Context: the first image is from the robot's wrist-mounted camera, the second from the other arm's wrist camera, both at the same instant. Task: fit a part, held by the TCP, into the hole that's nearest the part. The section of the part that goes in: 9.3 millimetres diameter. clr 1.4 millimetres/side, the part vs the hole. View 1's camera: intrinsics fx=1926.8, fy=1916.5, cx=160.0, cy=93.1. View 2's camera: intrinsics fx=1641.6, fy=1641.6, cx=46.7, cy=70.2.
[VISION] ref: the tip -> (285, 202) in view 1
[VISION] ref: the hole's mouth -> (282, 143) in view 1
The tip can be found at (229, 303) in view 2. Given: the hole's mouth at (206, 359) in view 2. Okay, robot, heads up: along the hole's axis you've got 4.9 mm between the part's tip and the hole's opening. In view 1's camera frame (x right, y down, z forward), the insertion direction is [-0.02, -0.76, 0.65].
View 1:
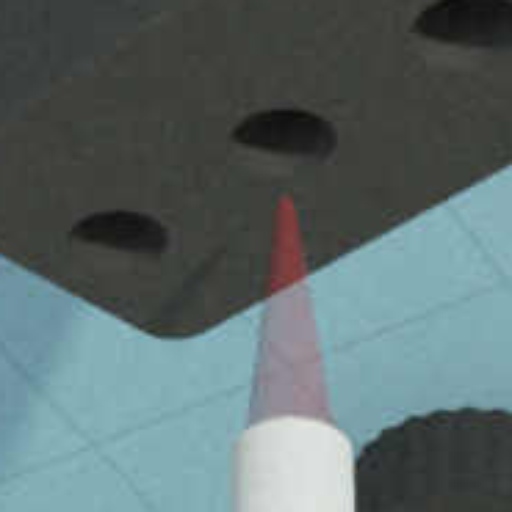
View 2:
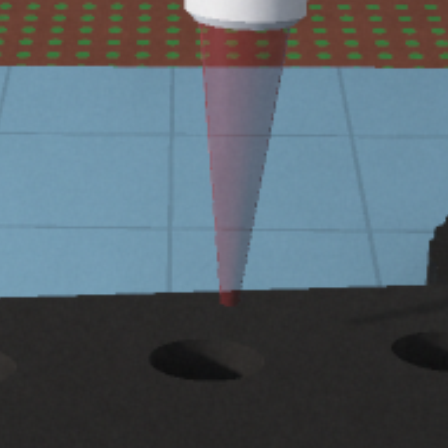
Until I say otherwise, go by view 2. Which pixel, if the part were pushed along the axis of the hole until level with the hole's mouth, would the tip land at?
(228, 346)
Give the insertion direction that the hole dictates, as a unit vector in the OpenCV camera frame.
[0.01, 0.98, 0.19]
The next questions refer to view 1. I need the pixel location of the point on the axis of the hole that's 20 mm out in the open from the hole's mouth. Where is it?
(294, 291)
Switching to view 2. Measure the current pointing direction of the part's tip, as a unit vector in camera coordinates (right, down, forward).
[-0.03, 0.97, 0.22]
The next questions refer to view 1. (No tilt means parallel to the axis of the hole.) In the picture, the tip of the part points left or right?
right
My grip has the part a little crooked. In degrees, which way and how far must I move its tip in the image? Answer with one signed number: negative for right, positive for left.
2.8°
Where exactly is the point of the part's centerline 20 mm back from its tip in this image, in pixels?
(288, 354)
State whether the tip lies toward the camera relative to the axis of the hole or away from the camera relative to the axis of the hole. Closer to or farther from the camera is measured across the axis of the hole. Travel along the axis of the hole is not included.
away
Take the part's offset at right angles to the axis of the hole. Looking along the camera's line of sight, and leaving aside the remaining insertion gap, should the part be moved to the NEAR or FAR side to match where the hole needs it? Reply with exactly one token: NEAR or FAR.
NEAR
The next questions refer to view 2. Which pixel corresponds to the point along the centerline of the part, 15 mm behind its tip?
(236, 166)
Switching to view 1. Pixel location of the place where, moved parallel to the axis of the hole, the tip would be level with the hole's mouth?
(282, 168)
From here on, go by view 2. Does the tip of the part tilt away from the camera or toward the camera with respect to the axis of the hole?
away
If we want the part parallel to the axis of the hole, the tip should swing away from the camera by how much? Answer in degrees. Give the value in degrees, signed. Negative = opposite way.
-1.6
